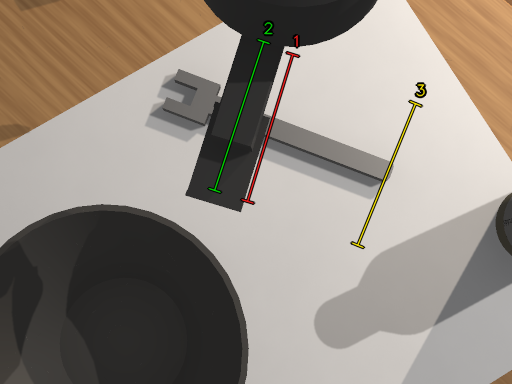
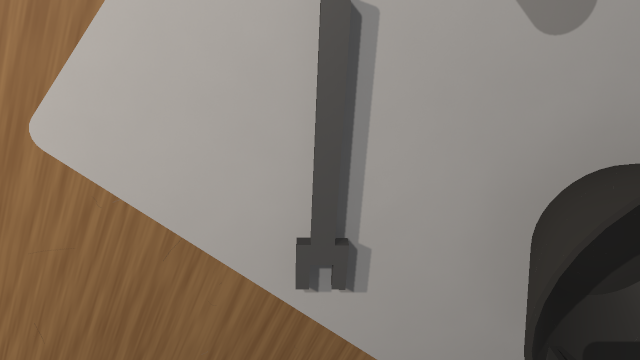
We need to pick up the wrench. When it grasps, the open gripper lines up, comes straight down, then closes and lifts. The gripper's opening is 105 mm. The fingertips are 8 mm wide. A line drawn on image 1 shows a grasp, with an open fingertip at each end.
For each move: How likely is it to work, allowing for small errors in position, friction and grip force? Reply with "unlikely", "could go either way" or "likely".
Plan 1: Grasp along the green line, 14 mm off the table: unlikely
